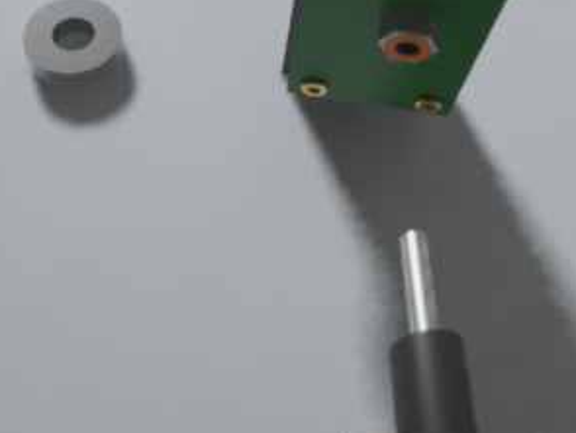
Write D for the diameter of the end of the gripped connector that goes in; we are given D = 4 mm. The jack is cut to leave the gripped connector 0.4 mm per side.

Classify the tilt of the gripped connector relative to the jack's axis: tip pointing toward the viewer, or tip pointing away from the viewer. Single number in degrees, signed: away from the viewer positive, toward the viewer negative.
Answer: 13

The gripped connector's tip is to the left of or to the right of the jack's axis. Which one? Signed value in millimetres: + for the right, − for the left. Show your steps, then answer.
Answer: Tip at (412, 235), jack at (407, 48)
Gap along the axis ≈ 35.1 mm
Pushed straight in, it lands at (426, 43)
Its miss has a component of 17.9 px to the right
Scale that way ≈ 5.61 px/mm
Offset = 17.9 / 5.61 = 3.2 mm
Answer: 3.2

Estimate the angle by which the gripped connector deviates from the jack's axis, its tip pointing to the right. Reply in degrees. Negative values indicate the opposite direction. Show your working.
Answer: Tip at (412, 235)
20 mm back along its center line: (428, 362)
If it were straight, that would be at (403, 375)
The difference has a component of 23.7 px to the right
At about 7.3 px/mm, that's 23.7 / 7.3 = 3.2 mm
Its rear end leans asin(3.2 / 20) = 9° that way, so its tip points to the left
Answer: -9

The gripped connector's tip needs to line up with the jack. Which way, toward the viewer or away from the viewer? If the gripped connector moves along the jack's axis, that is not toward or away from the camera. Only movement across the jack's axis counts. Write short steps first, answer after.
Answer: Tip at (412, 235), jack at (407, 48)
Gap along the axis ≈ 35.1 mm
Pushed straight in, it lands at (426, 43)
Its miss has a component of 7.0 px toward the viewer
Scale that way ≈ 3.03 px/mm
Offset = 7.0 / 3.03 = 2.3 mm
Answer: away
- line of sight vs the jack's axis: 57°
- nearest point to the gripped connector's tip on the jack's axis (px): (391, 239)
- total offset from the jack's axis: 3.9 mm
